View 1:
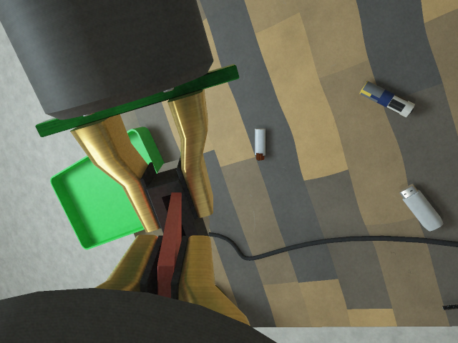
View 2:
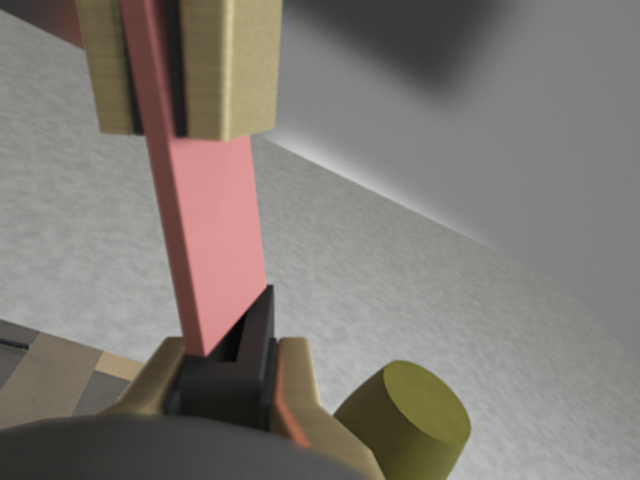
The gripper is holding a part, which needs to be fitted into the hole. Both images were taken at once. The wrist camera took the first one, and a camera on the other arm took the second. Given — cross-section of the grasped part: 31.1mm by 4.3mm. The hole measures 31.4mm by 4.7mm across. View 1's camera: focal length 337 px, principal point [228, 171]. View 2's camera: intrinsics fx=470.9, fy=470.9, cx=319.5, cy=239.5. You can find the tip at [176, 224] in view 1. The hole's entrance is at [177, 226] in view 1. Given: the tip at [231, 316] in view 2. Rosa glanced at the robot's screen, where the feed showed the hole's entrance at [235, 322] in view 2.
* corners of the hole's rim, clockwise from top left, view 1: [161, 197], [171, 194], [192, 253], [183, 256]
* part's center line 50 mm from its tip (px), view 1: [169, 287]
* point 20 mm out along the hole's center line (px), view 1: [171, 246]
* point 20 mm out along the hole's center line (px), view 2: [231, 240]
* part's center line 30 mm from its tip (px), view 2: [212, 186]
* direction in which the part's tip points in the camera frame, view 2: [0.06, 0.94, 0.34]
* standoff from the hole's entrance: 2.4 mm
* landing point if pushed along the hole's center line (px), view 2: [231, 326]
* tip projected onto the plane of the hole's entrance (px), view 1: [177, 222]

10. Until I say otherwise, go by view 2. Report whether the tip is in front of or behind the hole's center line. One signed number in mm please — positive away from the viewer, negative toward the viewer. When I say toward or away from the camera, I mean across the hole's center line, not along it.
-1.6

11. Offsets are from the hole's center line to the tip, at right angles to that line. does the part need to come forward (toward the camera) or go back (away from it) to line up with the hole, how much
back, 1.6 mm

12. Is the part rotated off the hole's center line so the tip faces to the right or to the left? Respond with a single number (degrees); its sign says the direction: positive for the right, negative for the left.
5

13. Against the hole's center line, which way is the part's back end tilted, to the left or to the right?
left

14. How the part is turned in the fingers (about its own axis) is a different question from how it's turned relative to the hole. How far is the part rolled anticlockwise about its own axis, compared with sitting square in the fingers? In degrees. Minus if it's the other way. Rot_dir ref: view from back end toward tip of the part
0

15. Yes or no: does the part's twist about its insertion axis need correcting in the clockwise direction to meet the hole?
No

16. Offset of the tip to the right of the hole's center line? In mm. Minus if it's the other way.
-0.8

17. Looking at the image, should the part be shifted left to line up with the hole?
No
